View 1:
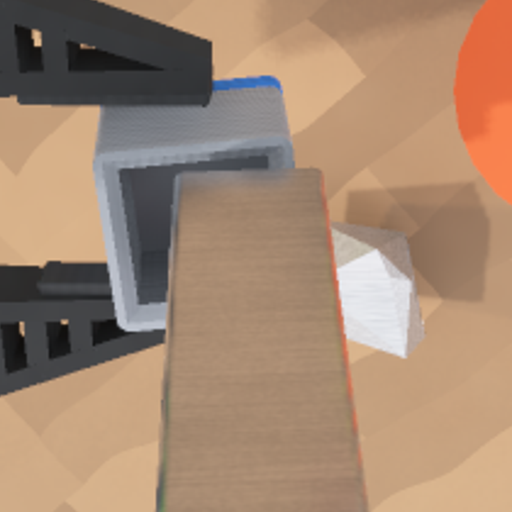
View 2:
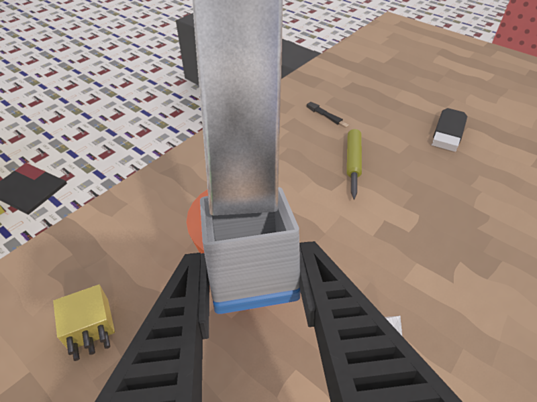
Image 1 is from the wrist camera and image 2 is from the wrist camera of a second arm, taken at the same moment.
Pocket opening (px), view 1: (202, 237)
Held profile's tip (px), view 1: (251, 237)
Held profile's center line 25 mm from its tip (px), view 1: (255, 331)
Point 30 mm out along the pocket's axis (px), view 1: (206, 338)
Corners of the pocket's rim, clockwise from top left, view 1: (117, 174), (270, 159), (283, 296), (138, 311)
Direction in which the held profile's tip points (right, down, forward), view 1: [-0.07, -0.56, 0.83]
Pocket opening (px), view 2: (246, 212)
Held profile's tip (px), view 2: (242, 195)
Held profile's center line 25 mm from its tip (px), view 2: (239, 118)
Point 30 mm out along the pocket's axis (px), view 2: (236, 116)
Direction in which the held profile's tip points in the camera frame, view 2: [-0.01, 0.85, 0.53]
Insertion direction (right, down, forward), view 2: [0.05, 0.86, 0.51]
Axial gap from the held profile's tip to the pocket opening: 2.2 mm
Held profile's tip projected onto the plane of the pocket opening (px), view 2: (242, 201)
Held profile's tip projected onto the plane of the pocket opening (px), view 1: (251, 230)
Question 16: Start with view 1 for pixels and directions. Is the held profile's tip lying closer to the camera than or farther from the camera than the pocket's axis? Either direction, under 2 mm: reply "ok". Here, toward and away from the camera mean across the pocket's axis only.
ok
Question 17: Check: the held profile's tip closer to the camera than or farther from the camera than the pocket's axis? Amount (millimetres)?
0.5 mm closer
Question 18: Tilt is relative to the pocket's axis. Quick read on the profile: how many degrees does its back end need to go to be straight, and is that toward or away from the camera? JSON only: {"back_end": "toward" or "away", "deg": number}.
{"back_end": "toward", "deg": 3}
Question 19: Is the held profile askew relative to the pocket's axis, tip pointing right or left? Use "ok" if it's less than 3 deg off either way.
ok
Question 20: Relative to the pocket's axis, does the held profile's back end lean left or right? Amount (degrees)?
2 deg left
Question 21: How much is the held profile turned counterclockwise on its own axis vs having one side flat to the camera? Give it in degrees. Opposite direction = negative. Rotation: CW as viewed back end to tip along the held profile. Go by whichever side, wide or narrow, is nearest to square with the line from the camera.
0
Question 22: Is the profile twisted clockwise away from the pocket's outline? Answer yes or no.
Yes
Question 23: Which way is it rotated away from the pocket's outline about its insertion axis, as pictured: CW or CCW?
CW
